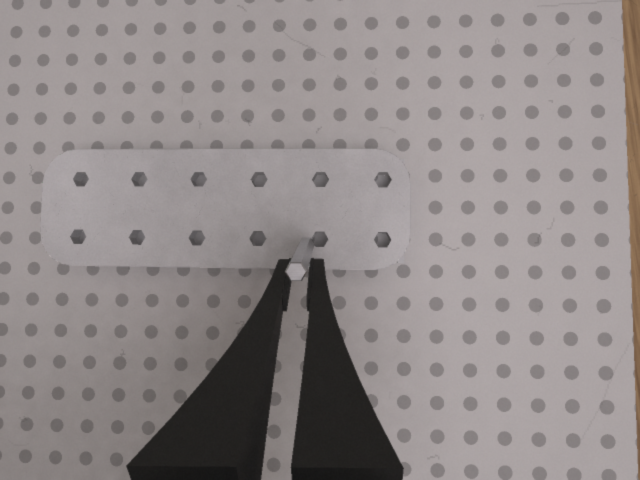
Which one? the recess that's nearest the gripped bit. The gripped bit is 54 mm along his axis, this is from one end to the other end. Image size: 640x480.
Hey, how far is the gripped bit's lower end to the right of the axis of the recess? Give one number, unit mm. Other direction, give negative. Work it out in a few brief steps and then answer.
Leading end at (306, 244), recess at (319, 239)
Gap along the axis ≈ 1.8 mm
Pushed straight in, it lands at (306, 244)
Its miss has a component of 13.0 px to the left
Scale that way ≈ 2.21 px/mm
Offset = 13.0 / 2.21 = 5.9 mm
So: -5.9
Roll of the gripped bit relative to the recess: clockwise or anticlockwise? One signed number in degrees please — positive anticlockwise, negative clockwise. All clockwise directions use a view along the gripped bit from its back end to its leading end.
1
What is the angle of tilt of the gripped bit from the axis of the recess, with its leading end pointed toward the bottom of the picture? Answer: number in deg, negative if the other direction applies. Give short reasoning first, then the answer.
Leading end at (306, 244)
50 mm back along its center line: (296, 269)
If it were straight, that would be at (292, 237)
The difference has a component of 32.1 px toward the bottom of the picture
At about 3.02 px/mm, that's 32.1 / 3.02 = 10.6 mm
Its back end leans asin(10.6 / 50) = 12° that way, so its leading end points toward the top of the picture
So: -12
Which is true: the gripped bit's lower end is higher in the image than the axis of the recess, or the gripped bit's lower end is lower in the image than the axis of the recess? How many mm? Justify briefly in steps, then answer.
Leading end at (306, 244), recess at (319, 239)
Gap along the axis ≈ 1.8 mm
Pushed straight in, it lands at (306, 244)
Its miss has a component of 5.4 px toward the bottom of the picture
Scale that way ≈ 2.22 px/mm
Offset = 5.4 / 2.22 = 2.4 mm
So: 2.4 mm lower
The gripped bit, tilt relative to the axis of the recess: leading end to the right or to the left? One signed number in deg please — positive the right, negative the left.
-1
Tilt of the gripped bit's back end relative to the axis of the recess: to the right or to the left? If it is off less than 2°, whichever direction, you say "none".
none
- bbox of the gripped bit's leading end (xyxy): [299, 238, 312, 250]
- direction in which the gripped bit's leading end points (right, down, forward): [0.03, -0.16, 0.99]
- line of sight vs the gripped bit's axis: 10°
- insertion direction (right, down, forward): [0.06, 0.06, 1.00]
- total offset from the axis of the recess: 6.4 mm
